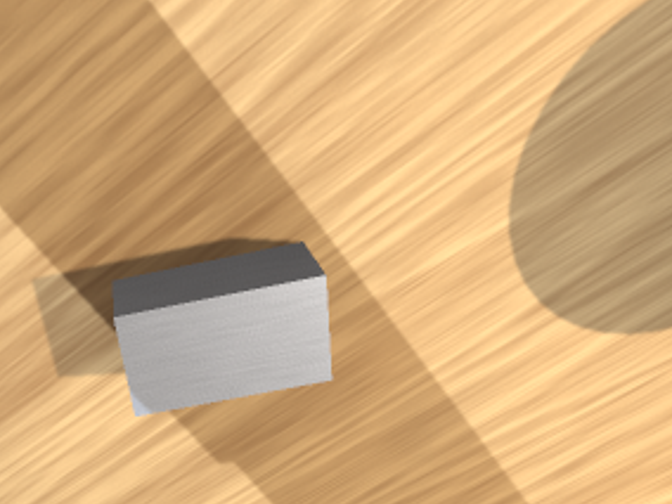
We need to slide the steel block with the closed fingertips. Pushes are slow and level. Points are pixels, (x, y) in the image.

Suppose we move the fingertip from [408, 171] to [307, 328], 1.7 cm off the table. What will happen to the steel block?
It slides, and turns clockwise by about 15° (seen from above).
